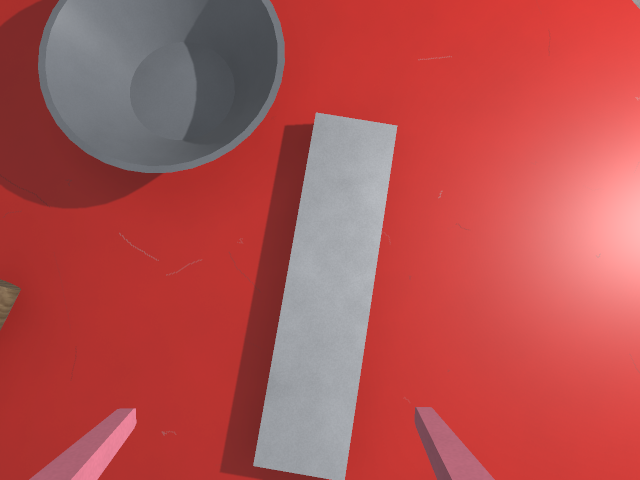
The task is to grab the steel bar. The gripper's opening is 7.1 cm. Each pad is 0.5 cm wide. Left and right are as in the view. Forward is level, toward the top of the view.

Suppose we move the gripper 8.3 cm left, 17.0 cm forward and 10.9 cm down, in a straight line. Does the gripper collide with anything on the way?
Yes.
